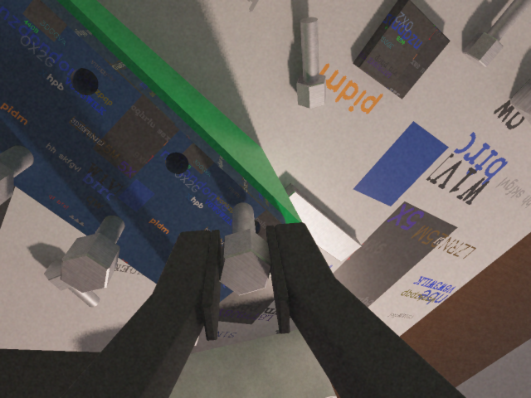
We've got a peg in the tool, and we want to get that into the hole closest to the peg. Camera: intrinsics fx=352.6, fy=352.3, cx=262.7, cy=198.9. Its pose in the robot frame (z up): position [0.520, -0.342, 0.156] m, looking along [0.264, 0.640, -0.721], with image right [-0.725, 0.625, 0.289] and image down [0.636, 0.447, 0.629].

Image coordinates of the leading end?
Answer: [243, 212]
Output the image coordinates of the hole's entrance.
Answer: [250, 227]
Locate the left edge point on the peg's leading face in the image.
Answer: [232, 212]
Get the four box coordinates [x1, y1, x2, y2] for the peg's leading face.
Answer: [232, 202, 253, 221]
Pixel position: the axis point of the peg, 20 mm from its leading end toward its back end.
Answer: [244, 239]
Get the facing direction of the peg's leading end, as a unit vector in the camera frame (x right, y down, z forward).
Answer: [-0.07, -0.39, 0.92]
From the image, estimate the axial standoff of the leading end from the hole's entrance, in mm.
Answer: 1.7
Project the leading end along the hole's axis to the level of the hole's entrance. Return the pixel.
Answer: [242, 209]
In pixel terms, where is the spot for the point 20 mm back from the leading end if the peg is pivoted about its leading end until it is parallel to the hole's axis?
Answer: [244, 243]
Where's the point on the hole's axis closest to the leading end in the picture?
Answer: [250, 230]
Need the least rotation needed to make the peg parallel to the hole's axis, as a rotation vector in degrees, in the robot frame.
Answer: [-3, 2, 1]
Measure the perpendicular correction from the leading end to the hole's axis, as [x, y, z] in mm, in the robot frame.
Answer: [3.5, 7.1, 2.4]
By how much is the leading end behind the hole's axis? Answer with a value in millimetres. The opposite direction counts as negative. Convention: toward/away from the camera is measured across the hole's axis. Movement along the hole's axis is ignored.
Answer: -7.9
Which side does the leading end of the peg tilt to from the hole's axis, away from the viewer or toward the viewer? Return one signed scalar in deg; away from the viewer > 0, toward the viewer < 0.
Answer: 3.6
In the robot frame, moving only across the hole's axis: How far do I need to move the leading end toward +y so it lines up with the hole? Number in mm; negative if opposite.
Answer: 7.1
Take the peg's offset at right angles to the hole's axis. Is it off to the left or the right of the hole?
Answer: left
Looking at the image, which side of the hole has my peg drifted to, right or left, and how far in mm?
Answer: Left, 2.2 mm
